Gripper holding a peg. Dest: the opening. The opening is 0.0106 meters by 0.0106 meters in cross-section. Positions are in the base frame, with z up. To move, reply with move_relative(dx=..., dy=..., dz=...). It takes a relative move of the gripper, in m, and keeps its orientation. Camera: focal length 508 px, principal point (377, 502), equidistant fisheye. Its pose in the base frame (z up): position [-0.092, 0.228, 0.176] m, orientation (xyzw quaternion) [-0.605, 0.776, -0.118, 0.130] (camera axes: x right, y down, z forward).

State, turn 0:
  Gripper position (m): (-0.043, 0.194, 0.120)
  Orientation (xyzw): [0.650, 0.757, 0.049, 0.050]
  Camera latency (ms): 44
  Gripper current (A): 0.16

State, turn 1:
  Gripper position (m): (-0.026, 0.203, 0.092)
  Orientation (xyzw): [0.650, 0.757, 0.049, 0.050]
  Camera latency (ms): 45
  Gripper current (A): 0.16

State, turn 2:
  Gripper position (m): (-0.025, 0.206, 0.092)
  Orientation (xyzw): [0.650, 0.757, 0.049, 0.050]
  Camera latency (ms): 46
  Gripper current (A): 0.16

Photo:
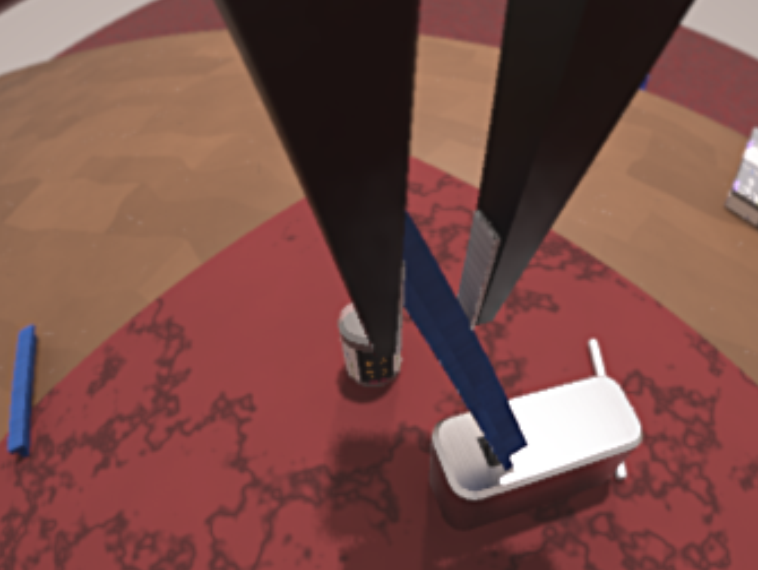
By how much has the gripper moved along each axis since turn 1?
(0.001, 0.003, 0.000)
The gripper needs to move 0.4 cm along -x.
move_relative(dx=-0.004, dy=0.000, dz=0.000)
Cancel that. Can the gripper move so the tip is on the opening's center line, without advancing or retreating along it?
move_relative(dx=0.006, dy=0.000, dz=0.000)
